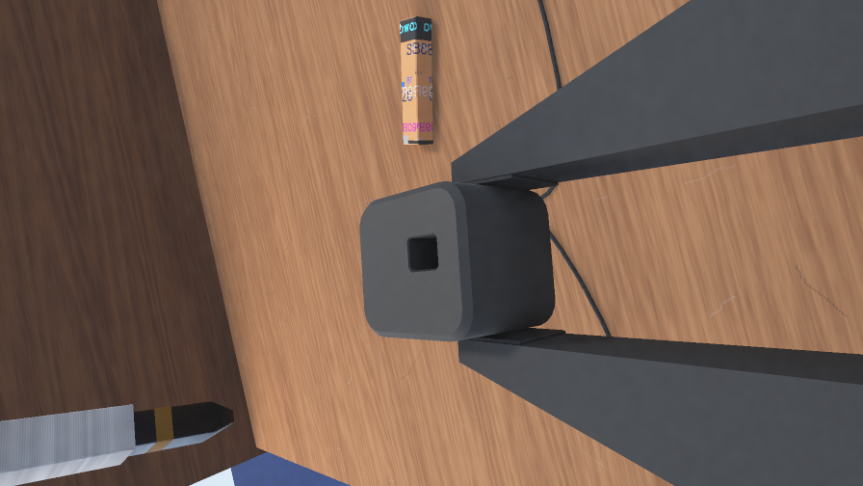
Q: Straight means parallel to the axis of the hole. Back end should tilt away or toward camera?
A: away

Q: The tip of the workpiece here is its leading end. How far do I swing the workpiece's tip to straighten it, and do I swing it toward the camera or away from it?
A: 2°, toward the camera

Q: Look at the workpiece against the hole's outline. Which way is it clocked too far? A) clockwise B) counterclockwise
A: B

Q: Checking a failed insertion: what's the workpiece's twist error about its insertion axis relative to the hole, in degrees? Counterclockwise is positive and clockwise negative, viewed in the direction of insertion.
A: 26°

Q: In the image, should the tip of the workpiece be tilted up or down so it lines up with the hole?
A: up

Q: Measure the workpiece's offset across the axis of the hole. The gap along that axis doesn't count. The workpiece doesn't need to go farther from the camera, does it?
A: No, it doesn't.

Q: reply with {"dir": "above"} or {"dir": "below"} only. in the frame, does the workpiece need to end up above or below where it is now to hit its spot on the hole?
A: {"dir": "above"}

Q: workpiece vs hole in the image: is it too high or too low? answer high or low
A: low

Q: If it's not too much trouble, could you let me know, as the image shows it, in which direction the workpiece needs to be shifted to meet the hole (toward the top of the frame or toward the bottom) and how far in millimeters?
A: Toward the top of the frame, 23.6 mm
